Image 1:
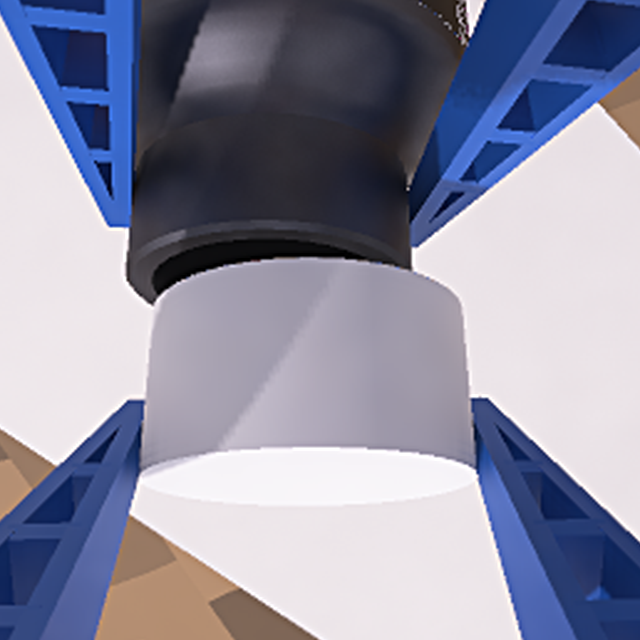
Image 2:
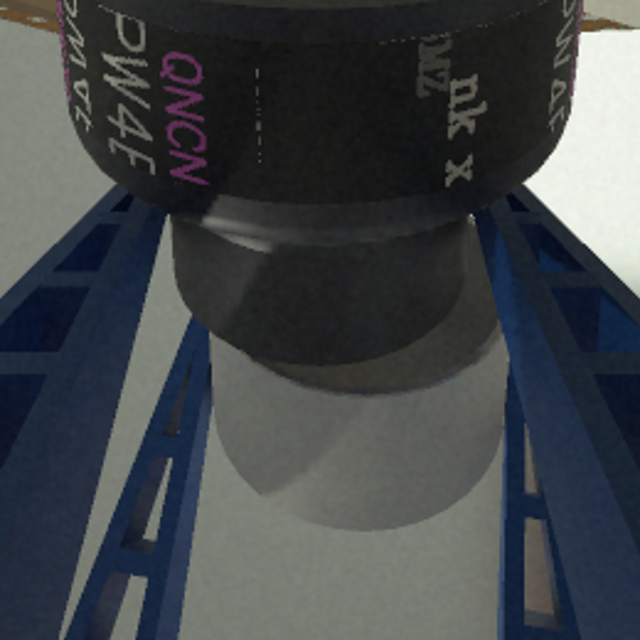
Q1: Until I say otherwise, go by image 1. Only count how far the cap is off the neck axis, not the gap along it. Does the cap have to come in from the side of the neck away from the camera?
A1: Yes
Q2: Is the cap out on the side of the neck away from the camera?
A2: Yes
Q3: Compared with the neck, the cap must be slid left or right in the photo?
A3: Left
